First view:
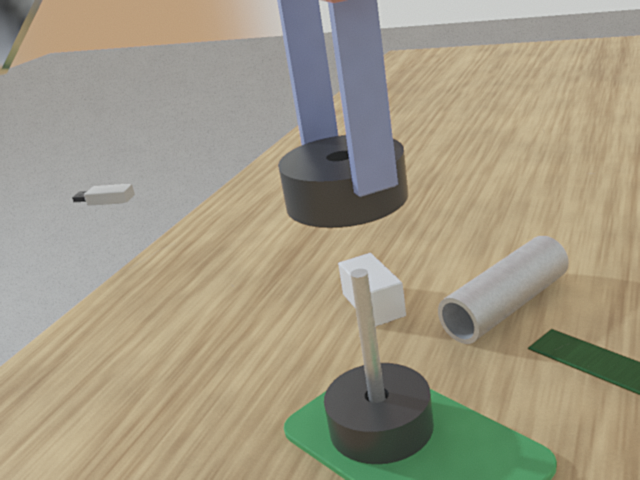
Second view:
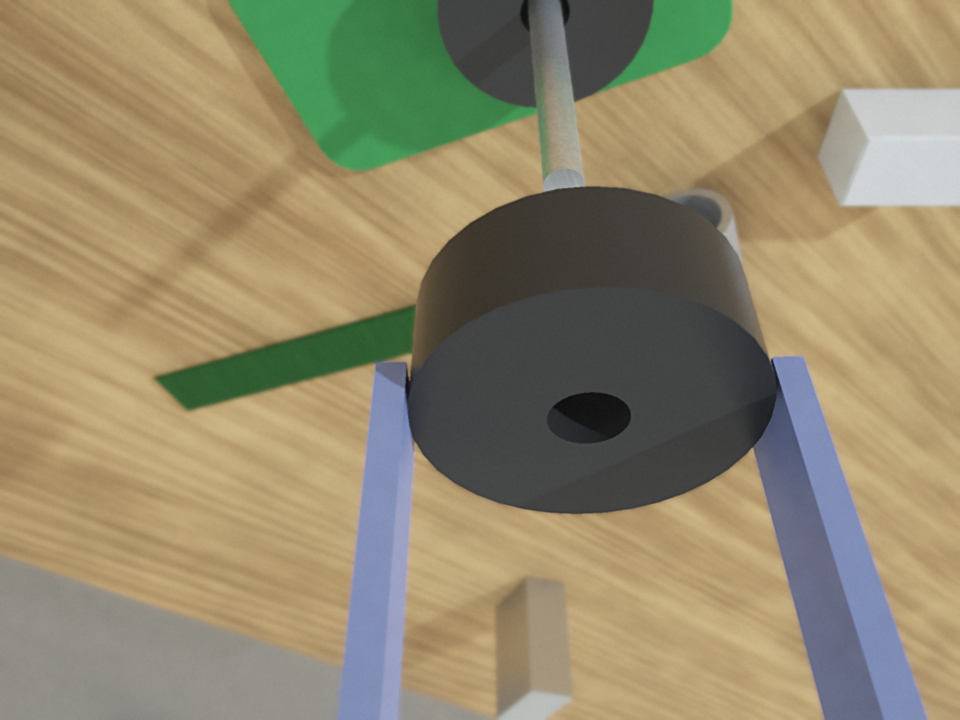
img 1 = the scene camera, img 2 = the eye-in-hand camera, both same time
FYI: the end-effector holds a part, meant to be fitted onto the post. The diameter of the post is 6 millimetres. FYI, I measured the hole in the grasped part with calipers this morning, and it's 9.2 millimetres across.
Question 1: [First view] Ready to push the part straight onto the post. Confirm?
Yes. It's lined up and straight, so push it straight on.
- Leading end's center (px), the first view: (346, 200)
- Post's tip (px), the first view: (359, 272)
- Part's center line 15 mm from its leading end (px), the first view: (340, 157)
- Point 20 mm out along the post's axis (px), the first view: (351, 219)
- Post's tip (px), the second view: (563, 186)
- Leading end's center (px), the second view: (579, 317)
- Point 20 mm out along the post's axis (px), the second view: (574, 282)
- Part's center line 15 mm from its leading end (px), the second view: (588, 415)
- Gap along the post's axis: 27 mm
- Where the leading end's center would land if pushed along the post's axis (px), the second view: (564, 182)
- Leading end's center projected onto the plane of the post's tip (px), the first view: (357, 273)
